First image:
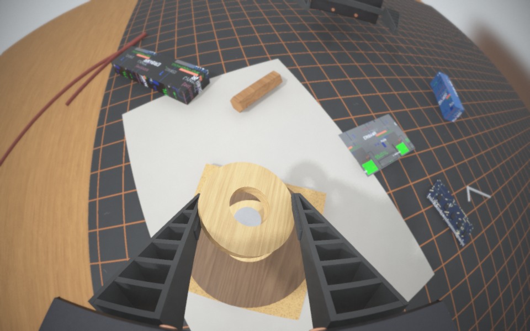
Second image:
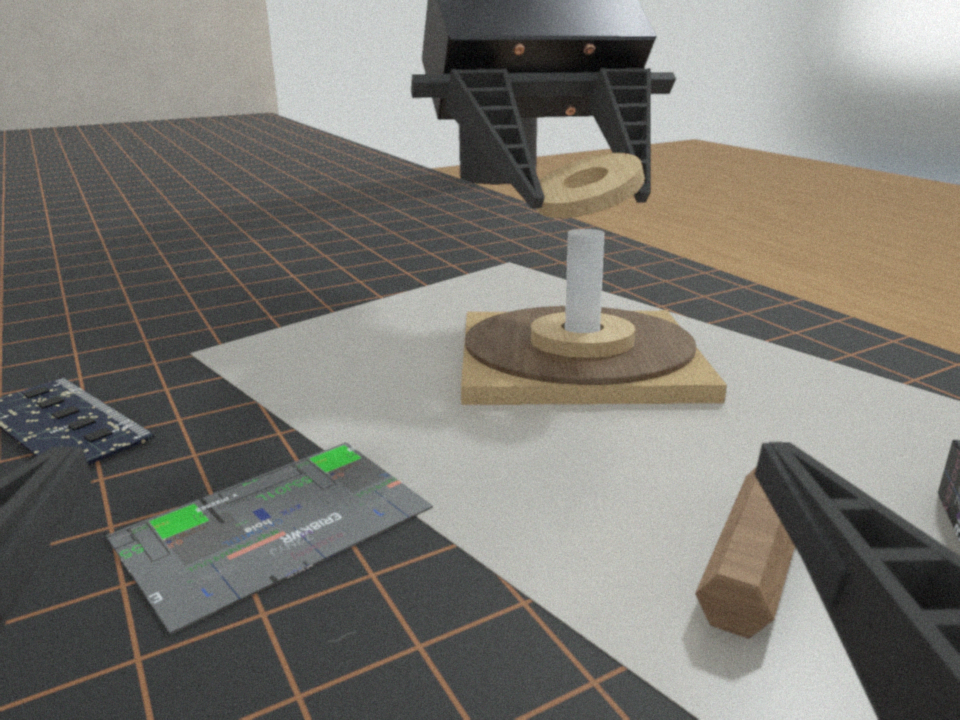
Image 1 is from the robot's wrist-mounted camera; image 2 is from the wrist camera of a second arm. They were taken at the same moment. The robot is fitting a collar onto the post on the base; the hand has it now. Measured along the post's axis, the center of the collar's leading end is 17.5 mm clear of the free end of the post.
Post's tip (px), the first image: (247, 220)
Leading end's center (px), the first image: (245, 210)
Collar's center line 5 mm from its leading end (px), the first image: (248, 207)
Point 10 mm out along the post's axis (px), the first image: (246, 217)
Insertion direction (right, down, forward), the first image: [-0.03, 0.39, 0.92]
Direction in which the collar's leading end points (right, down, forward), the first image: [-0.37, 0.47, 0.80]
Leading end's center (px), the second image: (589, 192)
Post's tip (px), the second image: (586, 232)
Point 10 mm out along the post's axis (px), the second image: (586, 209)
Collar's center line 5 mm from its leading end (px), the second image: (586, 181)
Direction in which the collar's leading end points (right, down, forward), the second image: [0.31, 0.80, 0.51]
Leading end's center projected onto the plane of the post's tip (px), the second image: (587, 233)
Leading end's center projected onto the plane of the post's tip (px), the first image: (247, 217)

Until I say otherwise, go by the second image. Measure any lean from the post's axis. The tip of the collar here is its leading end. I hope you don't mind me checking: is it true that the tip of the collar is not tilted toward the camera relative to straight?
Yes

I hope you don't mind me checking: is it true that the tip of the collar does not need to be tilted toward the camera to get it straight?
No

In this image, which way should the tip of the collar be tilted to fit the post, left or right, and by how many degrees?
Left, 16 degrees

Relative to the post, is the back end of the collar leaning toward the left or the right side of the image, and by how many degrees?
Toward the left side, 16 degrees

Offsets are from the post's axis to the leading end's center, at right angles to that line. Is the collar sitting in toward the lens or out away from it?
in

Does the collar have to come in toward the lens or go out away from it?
out

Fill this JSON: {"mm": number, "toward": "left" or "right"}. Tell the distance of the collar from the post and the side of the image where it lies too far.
{"mm": 0.7, "toward": "right"}

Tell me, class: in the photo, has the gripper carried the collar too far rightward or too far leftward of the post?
It has carried it too far rightward.
